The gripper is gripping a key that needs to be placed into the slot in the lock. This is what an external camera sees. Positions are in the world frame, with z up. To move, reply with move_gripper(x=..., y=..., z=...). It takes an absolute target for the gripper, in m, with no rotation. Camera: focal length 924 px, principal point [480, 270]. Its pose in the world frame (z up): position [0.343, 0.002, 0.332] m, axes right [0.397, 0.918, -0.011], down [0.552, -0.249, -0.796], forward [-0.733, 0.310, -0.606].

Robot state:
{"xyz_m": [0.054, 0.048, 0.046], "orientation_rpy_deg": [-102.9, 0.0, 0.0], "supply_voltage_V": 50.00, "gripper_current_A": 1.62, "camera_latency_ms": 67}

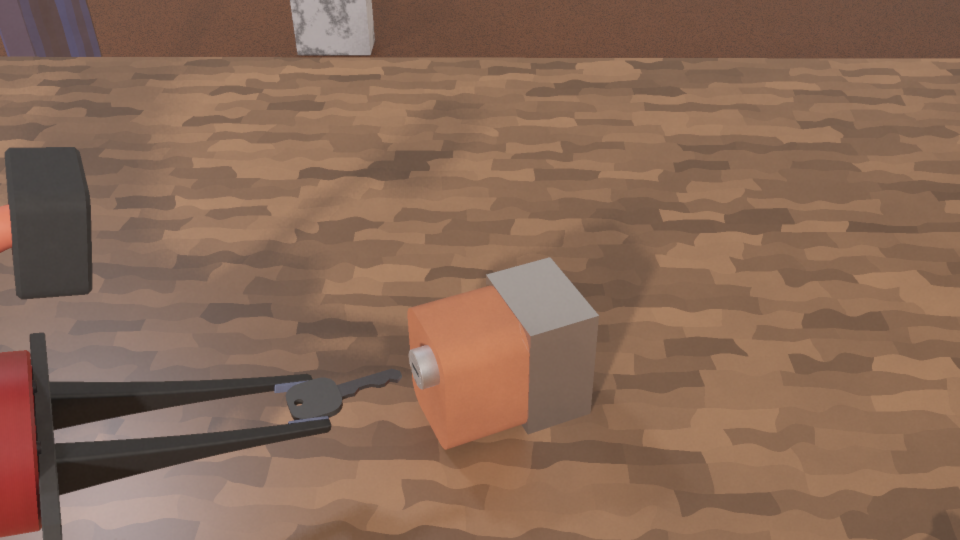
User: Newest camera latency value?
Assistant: 67 ms
